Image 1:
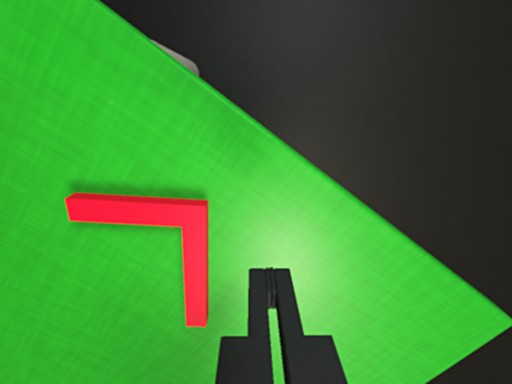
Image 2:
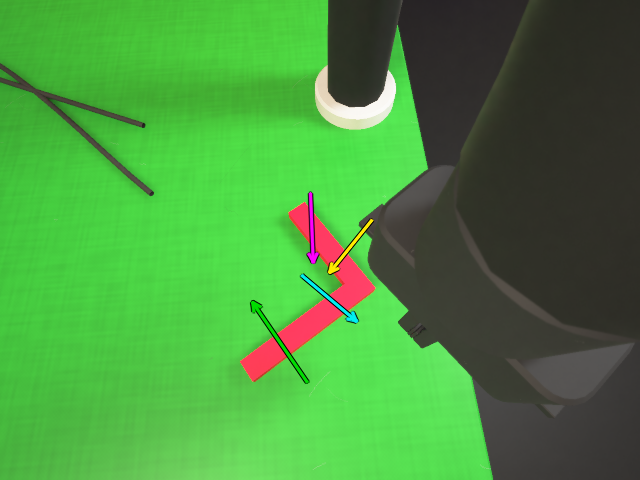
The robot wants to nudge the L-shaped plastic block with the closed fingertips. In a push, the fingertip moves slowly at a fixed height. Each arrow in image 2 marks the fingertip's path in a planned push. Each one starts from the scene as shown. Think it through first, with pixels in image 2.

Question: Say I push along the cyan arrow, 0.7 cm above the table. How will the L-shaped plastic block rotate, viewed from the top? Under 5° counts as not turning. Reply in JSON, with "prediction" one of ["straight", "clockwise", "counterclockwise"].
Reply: Center of mass: [316, 290]
Path: [302, 275] to [356, 321]
Looking along the push, its line passes 0.2 cm left of the center of mass.
That leaves almost no lever to turn it.
Answer: {"prediction": "straight"}

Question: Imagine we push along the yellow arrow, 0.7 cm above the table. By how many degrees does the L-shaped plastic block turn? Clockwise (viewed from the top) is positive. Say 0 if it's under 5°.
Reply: Center of mass: [316, 290]
Path: [371, 220] to [329, 272]
The line of the push goes through the center of mass.
That leaves almost no lever to turn it.
Answer: 0
